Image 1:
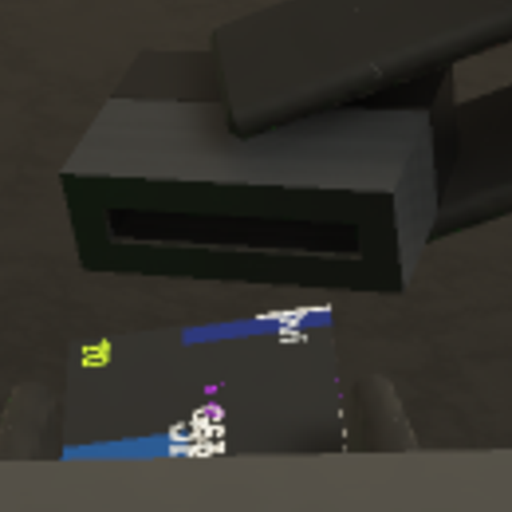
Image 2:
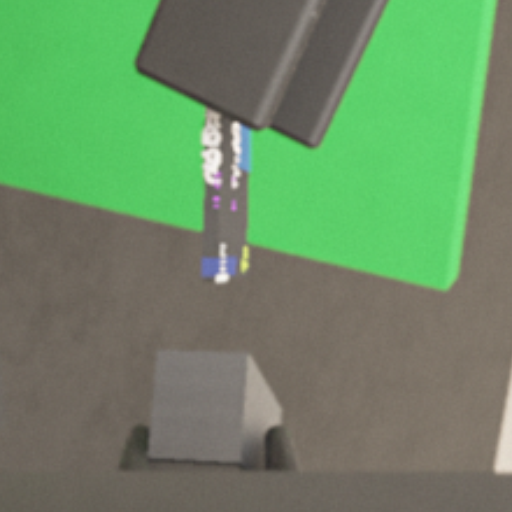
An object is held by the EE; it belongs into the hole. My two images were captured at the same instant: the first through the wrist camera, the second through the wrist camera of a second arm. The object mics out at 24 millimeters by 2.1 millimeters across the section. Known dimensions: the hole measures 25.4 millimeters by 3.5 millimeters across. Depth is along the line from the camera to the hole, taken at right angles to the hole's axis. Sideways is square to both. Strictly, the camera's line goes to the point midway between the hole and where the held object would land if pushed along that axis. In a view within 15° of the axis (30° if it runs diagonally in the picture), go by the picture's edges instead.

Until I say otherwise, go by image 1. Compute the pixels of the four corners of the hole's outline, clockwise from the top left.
(105, 210), (354, 226), (358, 256), (112, 239)
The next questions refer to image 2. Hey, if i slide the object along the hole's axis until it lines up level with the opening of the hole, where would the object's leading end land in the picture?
(217, 379)
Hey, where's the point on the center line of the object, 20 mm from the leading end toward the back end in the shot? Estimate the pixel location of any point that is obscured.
(228, 130)
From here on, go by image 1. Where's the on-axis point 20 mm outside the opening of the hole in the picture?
(160, 362)
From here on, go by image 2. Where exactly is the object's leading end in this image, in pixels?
(226, 278)
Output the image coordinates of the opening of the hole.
(225, 382)
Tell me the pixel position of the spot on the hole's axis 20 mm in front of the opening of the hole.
(236, 245)
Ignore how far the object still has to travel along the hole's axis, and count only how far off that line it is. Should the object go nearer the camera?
No
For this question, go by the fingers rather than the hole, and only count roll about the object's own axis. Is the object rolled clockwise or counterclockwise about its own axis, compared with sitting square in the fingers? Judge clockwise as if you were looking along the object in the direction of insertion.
counterclockwise
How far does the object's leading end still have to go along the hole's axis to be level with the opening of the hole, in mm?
14.4 mm
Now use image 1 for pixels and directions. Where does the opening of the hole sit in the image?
(229, 233)
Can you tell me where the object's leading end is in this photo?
(200, 331)
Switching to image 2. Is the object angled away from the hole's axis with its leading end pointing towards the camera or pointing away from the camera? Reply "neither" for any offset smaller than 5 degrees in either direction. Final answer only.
away
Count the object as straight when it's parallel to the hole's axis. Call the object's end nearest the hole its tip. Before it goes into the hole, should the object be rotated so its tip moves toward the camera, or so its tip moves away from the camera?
It should be rotated so its tip moves toward the camera.
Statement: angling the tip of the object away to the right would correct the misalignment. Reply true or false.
false
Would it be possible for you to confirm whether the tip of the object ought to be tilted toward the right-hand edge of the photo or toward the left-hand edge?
It ought to be tilted toward the left-hand edge.
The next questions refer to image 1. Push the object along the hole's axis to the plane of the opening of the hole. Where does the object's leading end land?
(248, 240)
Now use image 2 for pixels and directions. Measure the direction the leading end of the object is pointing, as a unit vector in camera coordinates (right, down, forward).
[-0.02, 0.98, 0.19]
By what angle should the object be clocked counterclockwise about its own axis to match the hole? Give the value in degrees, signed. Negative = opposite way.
0
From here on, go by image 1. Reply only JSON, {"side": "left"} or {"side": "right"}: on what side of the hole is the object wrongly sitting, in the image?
{"side": "right"}
